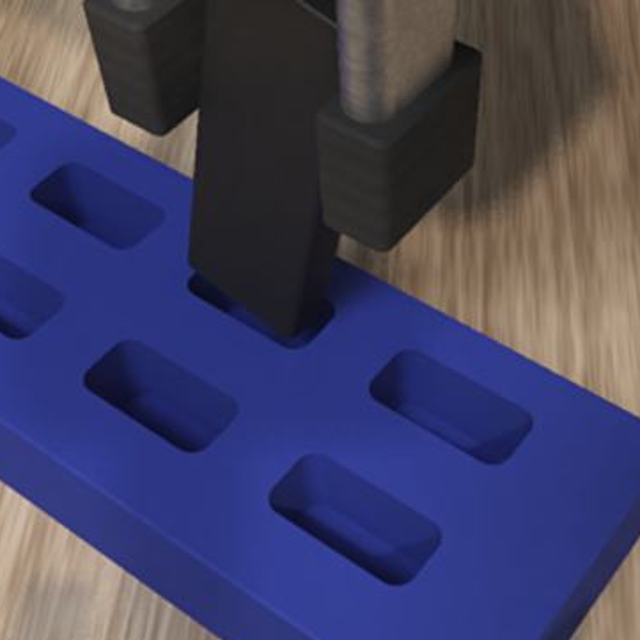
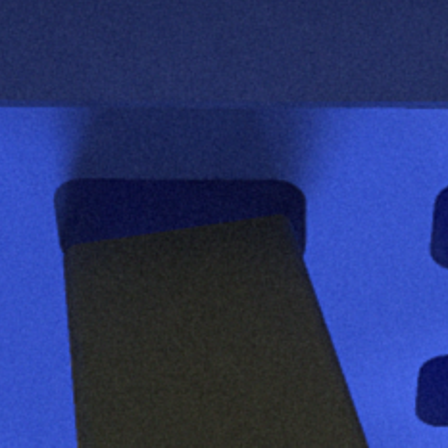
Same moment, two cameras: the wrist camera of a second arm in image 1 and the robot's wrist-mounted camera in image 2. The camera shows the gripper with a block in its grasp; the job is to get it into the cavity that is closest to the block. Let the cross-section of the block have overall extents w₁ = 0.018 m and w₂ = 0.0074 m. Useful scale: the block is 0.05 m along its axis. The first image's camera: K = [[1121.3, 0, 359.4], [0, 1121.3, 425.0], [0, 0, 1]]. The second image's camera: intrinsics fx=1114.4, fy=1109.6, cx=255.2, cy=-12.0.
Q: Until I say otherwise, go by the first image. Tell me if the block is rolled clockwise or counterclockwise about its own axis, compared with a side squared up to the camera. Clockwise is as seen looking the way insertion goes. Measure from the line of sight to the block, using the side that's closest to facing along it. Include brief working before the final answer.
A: Across its leading end, its midline runs from (201, 246) to (307, 326)
Square to the camera, that would run from (185, 273) to (322, 297)
So it's rolled about 32° clockwise
Final answer: Clockwise

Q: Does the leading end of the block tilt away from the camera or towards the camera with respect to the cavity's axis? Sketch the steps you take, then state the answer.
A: Leading end at (254, 285)
30 mm back along its center line: (280, 124)
If it were straight, that would be at (227, 99)
The difference has a component of 25.6 px towards the camera
At about 6.02 px/mm, that's 25.6 / 6.02 = 4.3 mm
Its rear end leans asin(4.3 / 30) = 8° that way, so its leading end points away from the camera
Final answer: Away

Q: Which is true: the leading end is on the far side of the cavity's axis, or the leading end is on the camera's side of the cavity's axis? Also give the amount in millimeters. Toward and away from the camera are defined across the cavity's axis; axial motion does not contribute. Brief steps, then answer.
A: The first image: leading end at (254, 285), cavity at (260, 297)
The second image: leading end at (180, 263), cavity at (181, 224)
Let g be the gap along the axis, d the offset away from the first image's camera, and s the offset to the right in the first image
s ≈ -0.6 mm
In the first image it looks 1.6 mm out along the axis: 0.67 g + 0.74 d = 1.6
In the second image it looks 3.0 mm out along the axis: 0.68 g - 0.44 d - 0.58 s = 3.0
Solving: g = 3.3 mm, d = -0.9 mm
Final answer: Camera's side, 0.9 mm

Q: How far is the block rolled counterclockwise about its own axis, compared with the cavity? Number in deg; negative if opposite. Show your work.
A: Across its leading end, its midline runs from (201, 246) to (307, 326)
Matched to the cavity, that would run from (201, 246) to (307, 326)
So it's rolled about 0°
Final answer: 0

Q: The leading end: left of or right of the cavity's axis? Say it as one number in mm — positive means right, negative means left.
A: -0.6

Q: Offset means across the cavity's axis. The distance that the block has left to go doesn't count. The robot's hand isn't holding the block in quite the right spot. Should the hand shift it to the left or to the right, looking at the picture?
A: It should shift it to the right.

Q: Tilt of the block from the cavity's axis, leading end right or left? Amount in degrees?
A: Left, 10°

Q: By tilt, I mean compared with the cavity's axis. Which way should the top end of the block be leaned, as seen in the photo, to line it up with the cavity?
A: Left
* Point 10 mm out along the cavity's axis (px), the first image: (253, 244)
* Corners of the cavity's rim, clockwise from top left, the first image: (179, 286), (226, 244), (343, 308), (297, 355)
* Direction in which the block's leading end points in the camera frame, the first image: [-0.18, 0.47, 0.86]
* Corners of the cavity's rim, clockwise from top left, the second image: (50, 178), (307, 179), (305, 269), (62, 267)
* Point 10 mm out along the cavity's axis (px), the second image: (170, 319)
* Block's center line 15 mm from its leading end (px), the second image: (211, 415)
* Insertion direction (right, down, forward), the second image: [0.02, -0.51, 0.86]
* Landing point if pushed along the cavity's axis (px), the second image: (183, 234)
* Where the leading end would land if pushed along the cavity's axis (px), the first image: (256, 302)

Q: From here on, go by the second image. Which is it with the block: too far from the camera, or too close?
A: Too far from the camera, 1.0 mm.
